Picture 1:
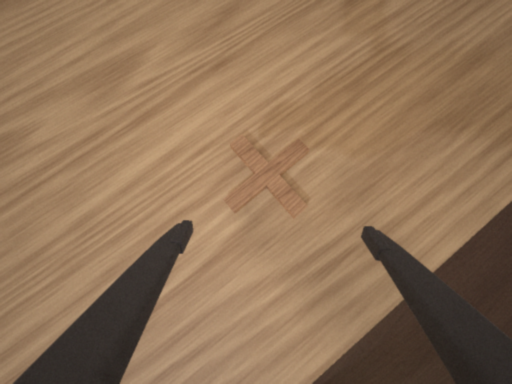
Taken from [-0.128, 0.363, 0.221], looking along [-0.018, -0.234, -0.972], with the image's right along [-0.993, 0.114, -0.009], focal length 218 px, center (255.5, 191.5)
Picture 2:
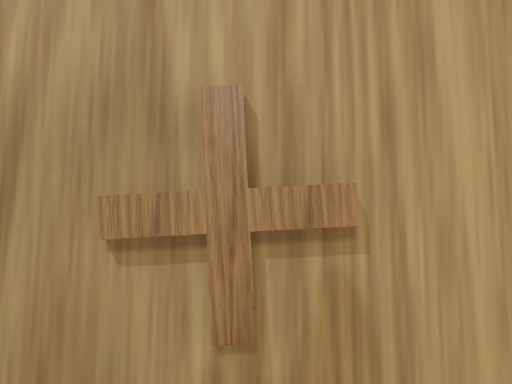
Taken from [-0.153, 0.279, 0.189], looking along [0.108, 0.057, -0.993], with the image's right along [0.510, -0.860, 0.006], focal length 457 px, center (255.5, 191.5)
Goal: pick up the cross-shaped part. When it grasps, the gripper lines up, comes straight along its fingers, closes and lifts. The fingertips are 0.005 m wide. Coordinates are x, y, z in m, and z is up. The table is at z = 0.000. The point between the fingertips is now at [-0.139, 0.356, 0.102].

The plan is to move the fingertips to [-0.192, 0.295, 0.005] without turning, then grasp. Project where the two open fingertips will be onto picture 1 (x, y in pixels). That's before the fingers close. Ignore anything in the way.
[267, 170] and [355, 172]

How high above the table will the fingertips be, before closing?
0.005 m

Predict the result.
A finger hits the cross-shaped part on the way in.
